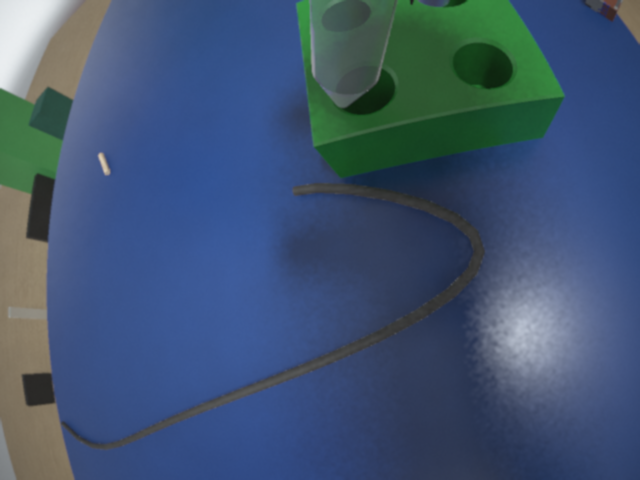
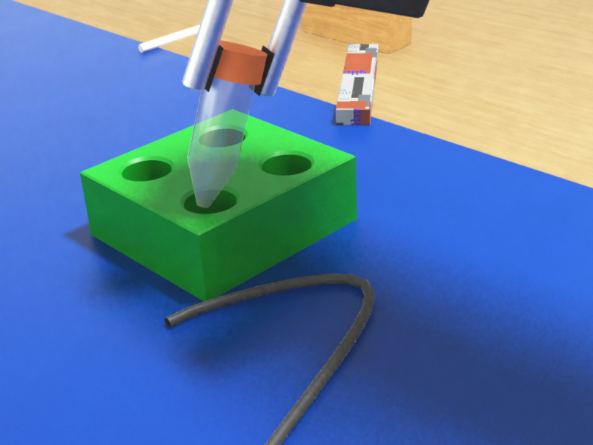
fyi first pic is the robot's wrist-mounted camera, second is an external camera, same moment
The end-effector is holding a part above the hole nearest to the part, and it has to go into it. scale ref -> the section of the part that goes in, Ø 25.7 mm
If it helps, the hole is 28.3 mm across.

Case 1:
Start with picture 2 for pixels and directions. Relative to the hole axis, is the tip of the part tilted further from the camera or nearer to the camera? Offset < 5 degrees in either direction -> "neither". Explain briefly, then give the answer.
If it were straight, the part would be seen about 62° from end-on
It's seen about 73° from end-on
Its rear end leans 73 - 62 = 11° further from the camera, so its tip points nearer to the camera
Answer: Nearer
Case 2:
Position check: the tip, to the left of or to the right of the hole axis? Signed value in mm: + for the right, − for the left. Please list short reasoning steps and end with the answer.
Tip at (203, 205), hole at (209, 199)
Gap along the axis ≈ 3.0 mm
Pushed straight in, it lands at (203, 210)
Its miss has a component of 7.6 px to the left
Scale that way ≈ 1.91 px/mm
Offset = 7.6 / 1.91 = 4.0 mm
Answer: -4.0
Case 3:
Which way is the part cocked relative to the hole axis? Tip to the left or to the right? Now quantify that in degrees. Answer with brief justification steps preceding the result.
Tip at (203, 205)
50 mm back along its center line: (222, 112)
If it were straight, that would be at (192, 116)
The difference has a component of 30.4 px to the right
At about 2.01 px/mm, that's 30.4 / 2.01 = 15.1 mm
Its rear end leans asin(15.1 / 50) = 18° that way, so its tip points to the left
Answer: Left, 18 degrees
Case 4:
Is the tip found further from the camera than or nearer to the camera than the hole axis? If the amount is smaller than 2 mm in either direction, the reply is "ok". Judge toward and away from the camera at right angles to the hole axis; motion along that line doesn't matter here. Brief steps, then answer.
Picture 2: tip at (203, 205), hole at (209, 199)
Picture 1: tip at (342, 101), hole at (363, 87)
Let g be the gap along the axis, d the offset away from picture 2's camera, and s the offset to the right in picture 2
s ≈ -4.0 mm
In picture 2 it looks -2.9 mm out along the axis: 0.88 g + 0.47 d = -2.9
In picture 1 it looks -11.1 mm across the axis (right is positive): 0.69 d + 0.72 s = -11.1
Solving: g = 3.1 mm, d = -11.9 mm
Answer: Nearer
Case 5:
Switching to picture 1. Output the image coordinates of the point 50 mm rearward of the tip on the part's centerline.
(351, 16)
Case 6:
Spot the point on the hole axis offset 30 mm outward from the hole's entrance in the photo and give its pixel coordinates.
(344, 43)
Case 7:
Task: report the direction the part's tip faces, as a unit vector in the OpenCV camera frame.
[0.00, 0.18, 0.98]
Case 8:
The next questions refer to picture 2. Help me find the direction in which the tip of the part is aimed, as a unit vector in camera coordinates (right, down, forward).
[-0.23, 0.93, 0.29]
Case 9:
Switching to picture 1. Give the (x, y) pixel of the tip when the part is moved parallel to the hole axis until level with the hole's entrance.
(344, 105)
